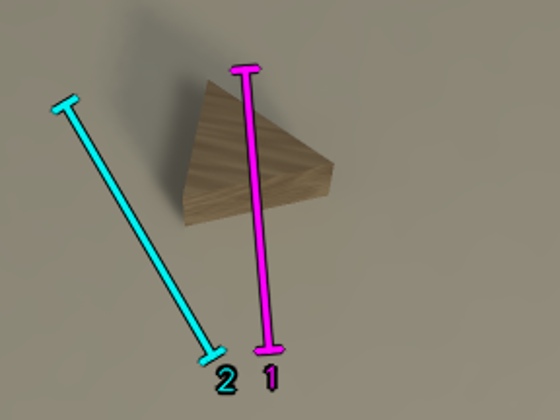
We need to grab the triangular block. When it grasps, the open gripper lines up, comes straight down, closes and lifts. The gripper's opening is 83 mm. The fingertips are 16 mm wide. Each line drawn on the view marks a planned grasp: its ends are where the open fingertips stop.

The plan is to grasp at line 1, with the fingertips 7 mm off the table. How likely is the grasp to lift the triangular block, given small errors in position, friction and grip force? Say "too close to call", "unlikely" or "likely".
likely
